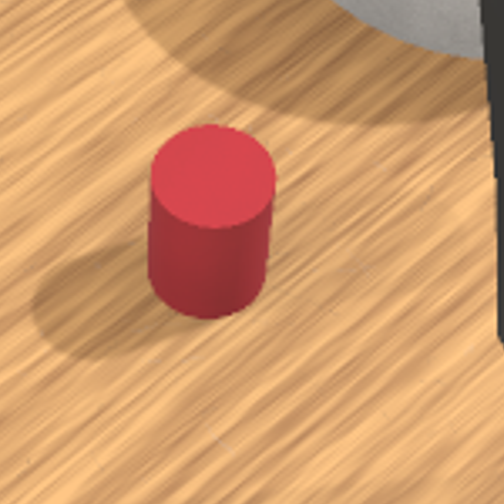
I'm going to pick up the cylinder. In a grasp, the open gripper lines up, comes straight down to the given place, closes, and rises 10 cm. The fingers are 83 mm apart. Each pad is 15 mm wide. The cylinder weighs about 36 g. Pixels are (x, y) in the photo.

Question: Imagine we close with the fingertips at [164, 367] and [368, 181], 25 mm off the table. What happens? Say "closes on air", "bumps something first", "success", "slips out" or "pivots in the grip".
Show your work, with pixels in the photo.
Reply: Way in: clear.
The fingers overlap it by 20 mm from their tips.
They meet a corner or a slope.
That's too steep for friction to hold.
Answer: slips out
